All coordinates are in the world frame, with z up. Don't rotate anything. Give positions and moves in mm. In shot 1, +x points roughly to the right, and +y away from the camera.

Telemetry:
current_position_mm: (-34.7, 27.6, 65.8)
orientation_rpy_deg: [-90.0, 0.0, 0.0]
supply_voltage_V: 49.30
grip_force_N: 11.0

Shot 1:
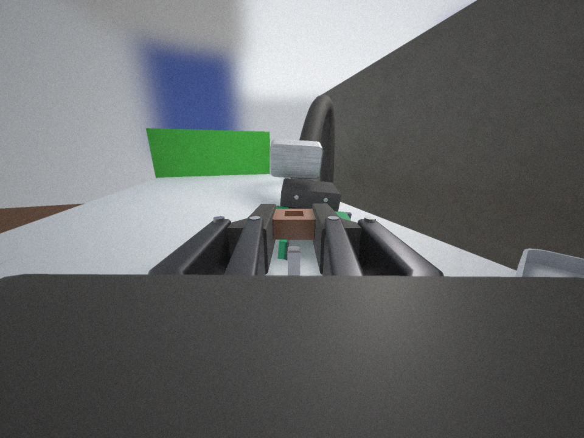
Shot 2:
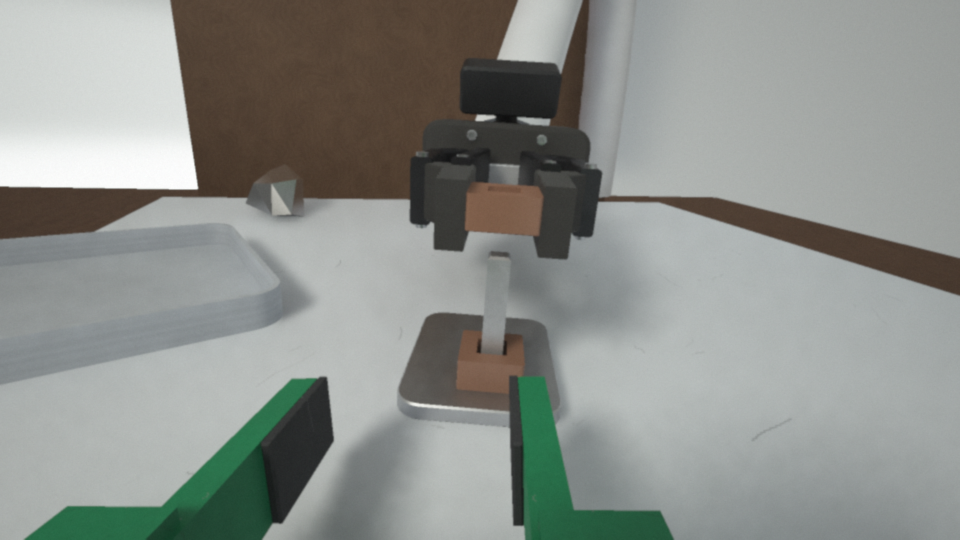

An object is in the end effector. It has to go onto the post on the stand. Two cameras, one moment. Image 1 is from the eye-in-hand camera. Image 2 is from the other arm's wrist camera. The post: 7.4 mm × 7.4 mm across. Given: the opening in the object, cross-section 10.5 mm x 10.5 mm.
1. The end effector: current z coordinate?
65.8
